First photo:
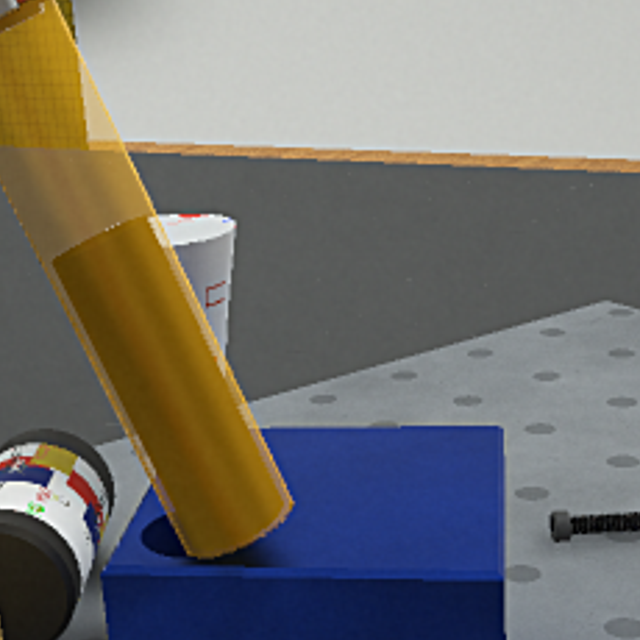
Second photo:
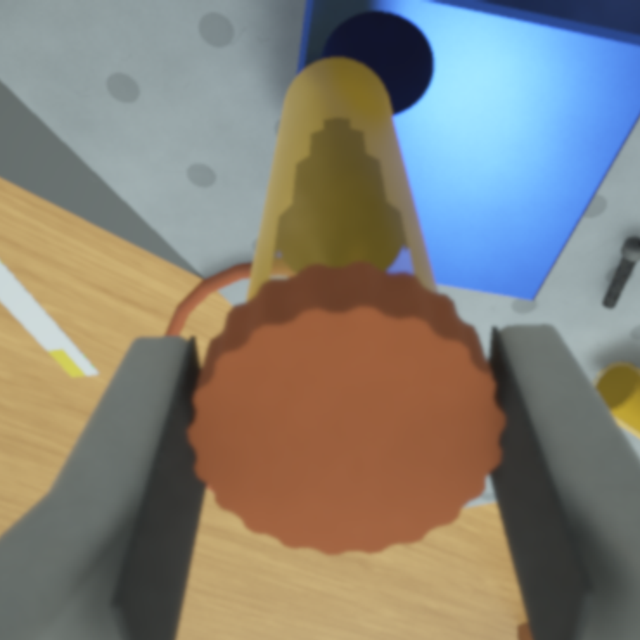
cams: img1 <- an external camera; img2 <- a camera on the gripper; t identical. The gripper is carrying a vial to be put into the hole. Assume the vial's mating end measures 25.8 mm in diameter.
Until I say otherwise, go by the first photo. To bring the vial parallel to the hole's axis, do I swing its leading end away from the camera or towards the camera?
away
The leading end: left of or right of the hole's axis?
right
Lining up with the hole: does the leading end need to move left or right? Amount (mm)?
left, 9.4 mm
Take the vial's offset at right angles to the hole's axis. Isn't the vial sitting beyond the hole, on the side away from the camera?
No
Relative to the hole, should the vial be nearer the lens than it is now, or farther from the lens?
Farther
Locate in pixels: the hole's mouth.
(198, 531)
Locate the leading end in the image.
(241, 529)
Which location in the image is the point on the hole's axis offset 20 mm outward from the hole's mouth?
(190, 450)
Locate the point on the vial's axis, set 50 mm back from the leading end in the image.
(141, 325)
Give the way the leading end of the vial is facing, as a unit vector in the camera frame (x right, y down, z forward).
[0.43, 0.87, 0.24]
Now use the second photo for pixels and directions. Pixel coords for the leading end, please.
(336, 115)
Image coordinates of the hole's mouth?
(377, 67)
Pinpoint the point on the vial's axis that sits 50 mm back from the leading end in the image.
(338, 187)
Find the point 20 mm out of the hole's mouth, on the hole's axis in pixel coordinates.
(373, 121)
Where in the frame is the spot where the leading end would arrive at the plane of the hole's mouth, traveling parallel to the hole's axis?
(338, 104)
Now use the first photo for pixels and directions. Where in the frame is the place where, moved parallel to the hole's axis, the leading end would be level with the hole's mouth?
(242, 547)
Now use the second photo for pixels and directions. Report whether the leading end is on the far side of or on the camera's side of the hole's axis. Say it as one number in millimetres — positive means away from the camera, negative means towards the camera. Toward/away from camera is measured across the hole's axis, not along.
10.5
